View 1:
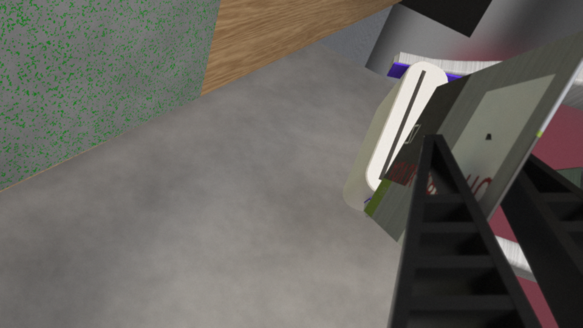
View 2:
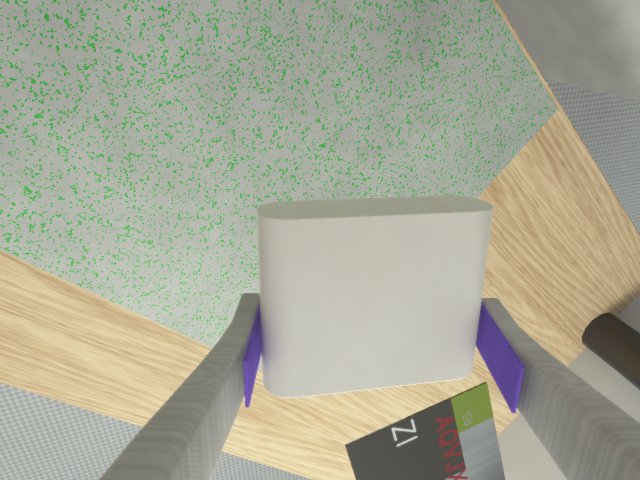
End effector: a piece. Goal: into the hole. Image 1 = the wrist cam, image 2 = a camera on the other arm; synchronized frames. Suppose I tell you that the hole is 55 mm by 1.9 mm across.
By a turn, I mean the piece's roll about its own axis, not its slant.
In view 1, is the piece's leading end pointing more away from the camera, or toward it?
Away
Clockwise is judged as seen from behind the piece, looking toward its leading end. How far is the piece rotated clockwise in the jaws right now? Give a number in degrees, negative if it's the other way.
30
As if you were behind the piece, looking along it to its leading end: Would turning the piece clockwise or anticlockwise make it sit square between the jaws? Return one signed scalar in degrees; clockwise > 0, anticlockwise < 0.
-30
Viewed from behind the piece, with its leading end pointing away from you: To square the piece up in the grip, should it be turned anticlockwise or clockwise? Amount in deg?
Anticlockwise, 30°
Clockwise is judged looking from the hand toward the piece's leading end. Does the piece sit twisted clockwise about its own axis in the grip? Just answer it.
Yes
